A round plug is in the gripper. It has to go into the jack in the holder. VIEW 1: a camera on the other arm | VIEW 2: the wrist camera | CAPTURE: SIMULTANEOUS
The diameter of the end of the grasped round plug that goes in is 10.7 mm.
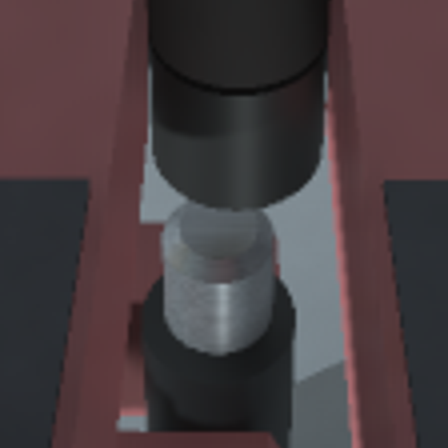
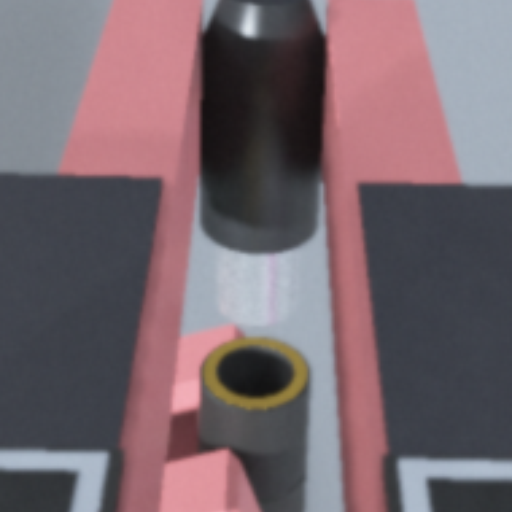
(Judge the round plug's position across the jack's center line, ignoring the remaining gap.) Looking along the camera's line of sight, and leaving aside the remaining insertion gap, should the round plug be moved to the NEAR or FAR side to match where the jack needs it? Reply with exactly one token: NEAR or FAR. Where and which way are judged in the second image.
FAR
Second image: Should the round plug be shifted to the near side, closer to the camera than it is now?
No
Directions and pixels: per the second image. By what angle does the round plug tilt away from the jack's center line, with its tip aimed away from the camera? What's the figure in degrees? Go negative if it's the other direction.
0.0
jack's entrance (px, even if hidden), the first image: (237, 145)
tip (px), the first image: (218, 226)
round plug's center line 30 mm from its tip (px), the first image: (218, 409)
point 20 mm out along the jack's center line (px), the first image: (236, 282)
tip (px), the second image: (257, 309)
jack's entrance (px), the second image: (255, 371)
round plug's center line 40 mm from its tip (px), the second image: (264, 34)
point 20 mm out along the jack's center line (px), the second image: (258, 248)
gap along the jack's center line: 11.5 mm
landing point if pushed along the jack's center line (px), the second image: (255, 379)
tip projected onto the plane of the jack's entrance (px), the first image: (218, 145)
